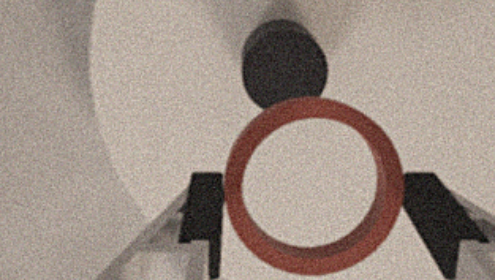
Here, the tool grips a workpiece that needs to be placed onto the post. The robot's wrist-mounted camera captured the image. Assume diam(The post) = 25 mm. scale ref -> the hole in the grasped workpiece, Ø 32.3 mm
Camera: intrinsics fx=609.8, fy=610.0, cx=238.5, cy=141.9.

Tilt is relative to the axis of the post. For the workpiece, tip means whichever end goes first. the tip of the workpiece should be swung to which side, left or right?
right
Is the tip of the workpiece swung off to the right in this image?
No.
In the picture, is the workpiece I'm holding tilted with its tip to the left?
Yes
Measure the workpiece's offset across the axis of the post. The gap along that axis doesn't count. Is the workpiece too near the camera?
No
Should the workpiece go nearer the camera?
Yes
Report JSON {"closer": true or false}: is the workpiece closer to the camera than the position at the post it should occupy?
{"closer": false}
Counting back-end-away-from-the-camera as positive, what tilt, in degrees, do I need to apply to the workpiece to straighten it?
9 degrees
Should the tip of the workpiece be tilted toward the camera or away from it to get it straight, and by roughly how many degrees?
Toward the camera, 9°
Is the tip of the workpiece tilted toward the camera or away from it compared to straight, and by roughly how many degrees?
Away from the camera, 9°
